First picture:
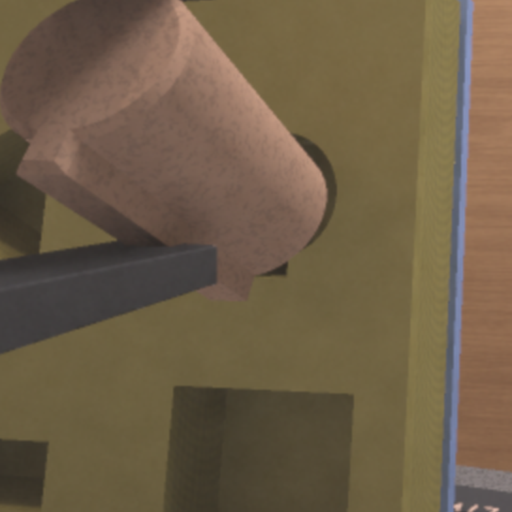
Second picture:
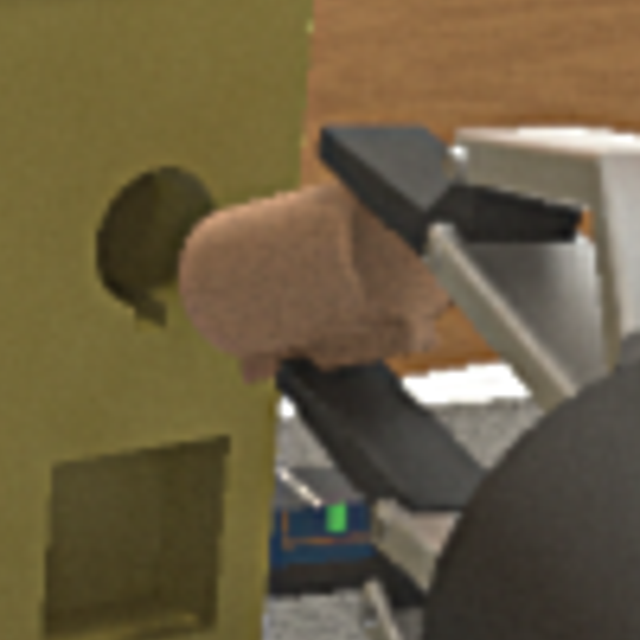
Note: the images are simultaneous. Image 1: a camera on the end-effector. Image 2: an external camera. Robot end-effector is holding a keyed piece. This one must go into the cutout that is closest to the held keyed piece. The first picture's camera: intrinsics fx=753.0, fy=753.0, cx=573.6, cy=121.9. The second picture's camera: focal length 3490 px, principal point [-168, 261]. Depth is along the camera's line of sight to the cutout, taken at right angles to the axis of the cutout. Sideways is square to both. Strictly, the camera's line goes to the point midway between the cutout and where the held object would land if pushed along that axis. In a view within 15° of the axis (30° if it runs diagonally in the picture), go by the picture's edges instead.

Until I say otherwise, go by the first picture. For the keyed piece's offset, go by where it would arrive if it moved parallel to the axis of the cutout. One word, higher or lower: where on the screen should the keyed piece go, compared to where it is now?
higher

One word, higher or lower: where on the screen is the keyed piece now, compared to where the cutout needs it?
lower

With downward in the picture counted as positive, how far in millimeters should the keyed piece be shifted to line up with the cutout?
-3.8 mm

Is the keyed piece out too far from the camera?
No

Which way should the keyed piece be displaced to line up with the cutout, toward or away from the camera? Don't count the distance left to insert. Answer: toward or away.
away

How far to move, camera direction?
6.2 mm away from the camera.

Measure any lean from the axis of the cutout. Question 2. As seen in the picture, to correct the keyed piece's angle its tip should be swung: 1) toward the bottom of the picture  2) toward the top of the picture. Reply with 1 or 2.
2

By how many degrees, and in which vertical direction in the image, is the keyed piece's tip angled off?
24° down
